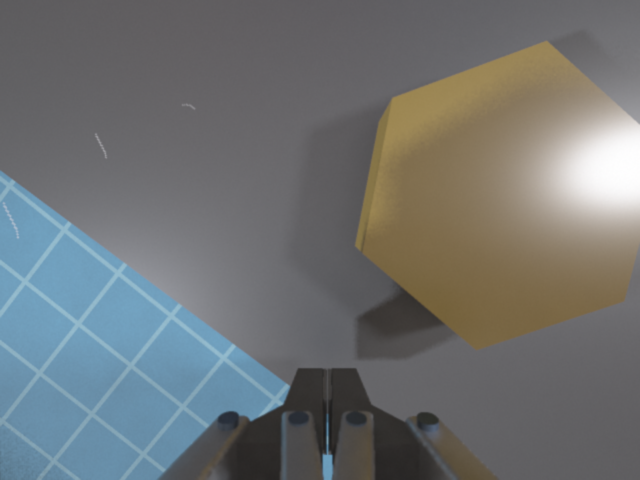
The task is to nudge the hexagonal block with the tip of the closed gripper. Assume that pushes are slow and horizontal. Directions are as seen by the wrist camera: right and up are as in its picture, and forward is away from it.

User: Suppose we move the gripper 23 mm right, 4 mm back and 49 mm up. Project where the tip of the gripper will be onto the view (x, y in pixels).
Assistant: (405, 231)

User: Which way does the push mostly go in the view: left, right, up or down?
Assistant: up

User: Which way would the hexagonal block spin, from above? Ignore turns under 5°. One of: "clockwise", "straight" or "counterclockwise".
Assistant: clockwise
